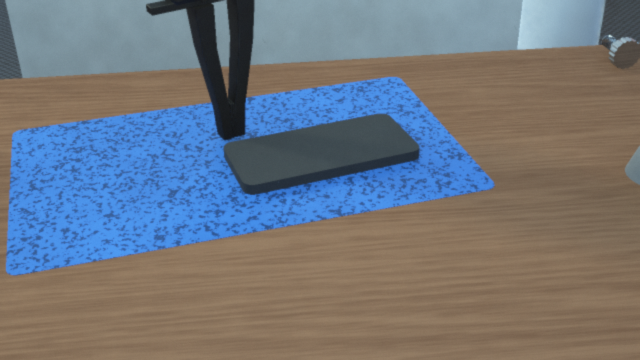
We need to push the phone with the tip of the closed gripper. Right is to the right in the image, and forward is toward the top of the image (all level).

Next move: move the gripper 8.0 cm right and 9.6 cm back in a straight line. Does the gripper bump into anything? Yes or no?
Yes
